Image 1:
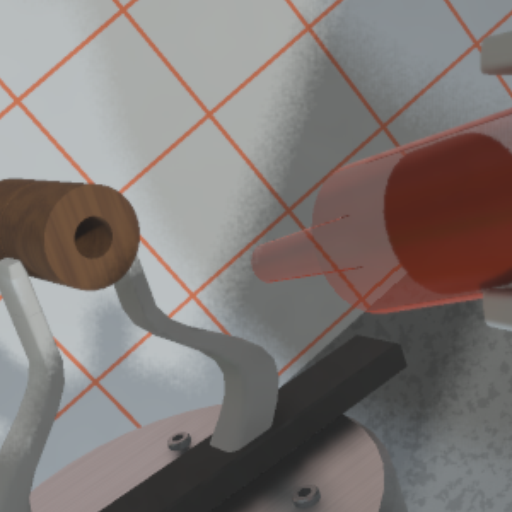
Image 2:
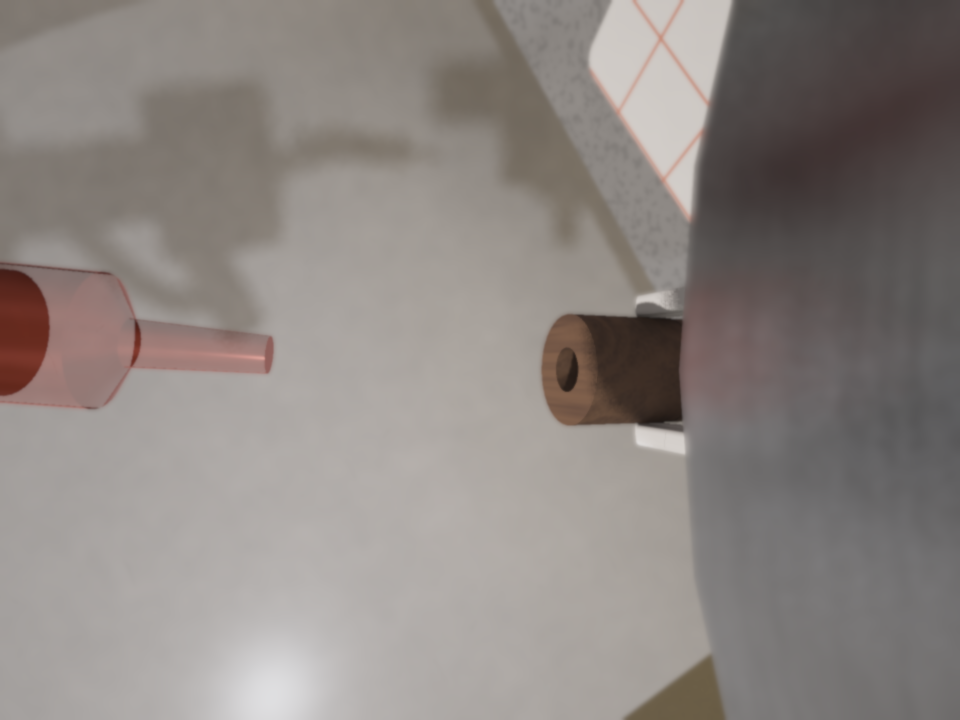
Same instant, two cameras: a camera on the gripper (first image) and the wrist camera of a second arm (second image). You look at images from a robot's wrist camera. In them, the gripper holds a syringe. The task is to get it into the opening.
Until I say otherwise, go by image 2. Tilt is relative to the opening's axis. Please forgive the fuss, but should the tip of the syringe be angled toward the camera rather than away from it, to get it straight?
No
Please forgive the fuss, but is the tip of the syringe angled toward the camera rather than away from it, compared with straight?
Yes
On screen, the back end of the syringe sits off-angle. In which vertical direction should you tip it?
Down
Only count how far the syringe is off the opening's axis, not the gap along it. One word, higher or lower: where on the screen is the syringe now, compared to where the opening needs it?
higher
